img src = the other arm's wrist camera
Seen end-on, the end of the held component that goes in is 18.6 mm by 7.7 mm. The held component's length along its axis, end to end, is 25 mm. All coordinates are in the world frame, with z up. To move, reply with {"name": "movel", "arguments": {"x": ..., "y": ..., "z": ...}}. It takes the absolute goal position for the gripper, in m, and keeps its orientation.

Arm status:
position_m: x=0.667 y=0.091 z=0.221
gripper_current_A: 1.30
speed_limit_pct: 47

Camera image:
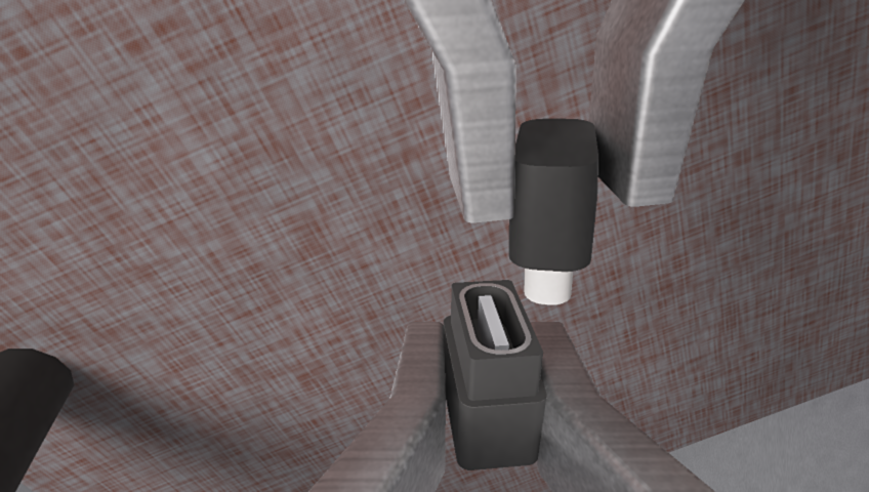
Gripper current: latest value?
1.30 A
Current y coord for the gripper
0.091 m
